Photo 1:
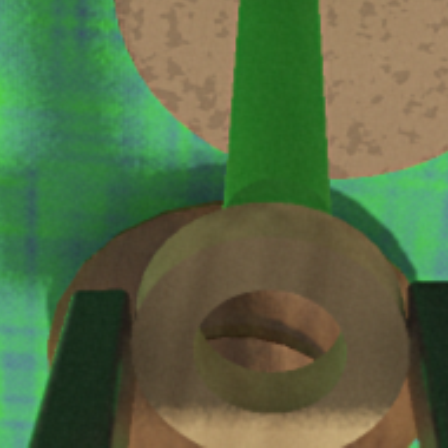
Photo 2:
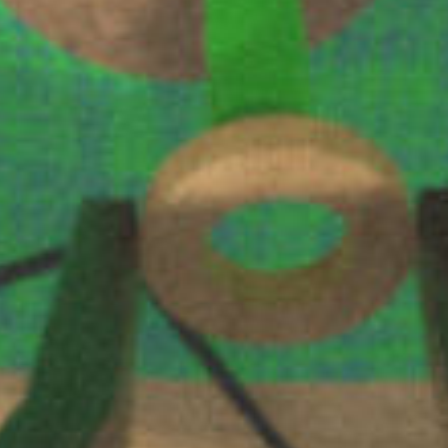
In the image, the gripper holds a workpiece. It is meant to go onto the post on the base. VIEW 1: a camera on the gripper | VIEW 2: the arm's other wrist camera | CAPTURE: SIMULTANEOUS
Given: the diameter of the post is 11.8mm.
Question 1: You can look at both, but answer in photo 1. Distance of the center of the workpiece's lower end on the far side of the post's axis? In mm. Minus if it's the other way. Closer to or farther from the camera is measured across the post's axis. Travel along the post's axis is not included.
0.6
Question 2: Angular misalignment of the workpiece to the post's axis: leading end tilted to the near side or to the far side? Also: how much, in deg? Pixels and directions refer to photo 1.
0 degrees
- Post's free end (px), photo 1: (277, 224)
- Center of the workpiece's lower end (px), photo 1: (270, 313)
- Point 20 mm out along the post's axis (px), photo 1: (275, 366)
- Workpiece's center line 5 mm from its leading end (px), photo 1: (269, 351)
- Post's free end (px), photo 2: (264, 145)
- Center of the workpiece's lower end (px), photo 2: (276, 218)
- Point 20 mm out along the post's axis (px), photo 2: (274, 274)
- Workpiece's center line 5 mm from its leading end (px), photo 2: (279, 252)
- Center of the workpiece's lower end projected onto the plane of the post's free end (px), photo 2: (269, 141)
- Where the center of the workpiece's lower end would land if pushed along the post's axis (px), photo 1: (271, 228)
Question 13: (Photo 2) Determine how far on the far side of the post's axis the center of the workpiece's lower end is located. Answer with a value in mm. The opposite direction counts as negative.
-0.5
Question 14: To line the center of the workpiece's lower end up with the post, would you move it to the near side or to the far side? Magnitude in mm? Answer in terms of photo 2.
Far side, 0.5 mm
